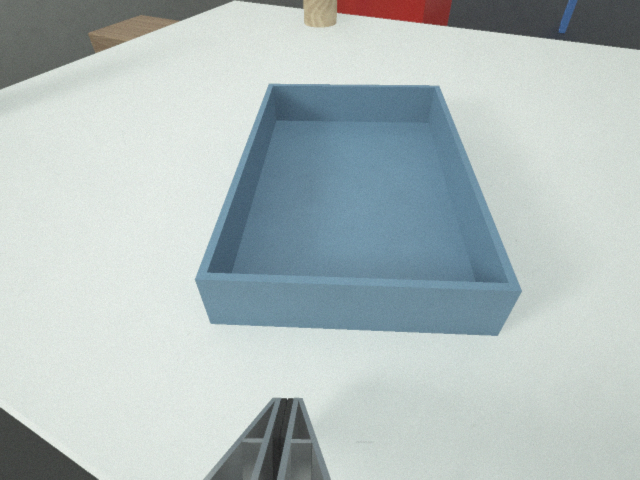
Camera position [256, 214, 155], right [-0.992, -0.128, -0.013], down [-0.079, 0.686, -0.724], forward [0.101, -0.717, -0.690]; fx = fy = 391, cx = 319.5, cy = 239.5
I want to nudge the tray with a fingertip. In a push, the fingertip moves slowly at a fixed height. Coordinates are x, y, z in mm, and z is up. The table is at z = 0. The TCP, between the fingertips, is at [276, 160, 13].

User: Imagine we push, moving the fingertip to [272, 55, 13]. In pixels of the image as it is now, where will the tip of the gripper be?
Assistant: [331, 226]

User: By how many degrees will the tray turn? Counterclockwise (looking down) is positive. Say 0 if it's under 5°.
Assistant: 0

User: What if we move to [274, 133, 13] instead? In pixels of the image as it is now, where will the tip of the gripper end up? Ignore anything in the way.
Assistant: [305, 352]

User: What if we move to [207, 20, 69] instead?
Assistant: [470, 103]
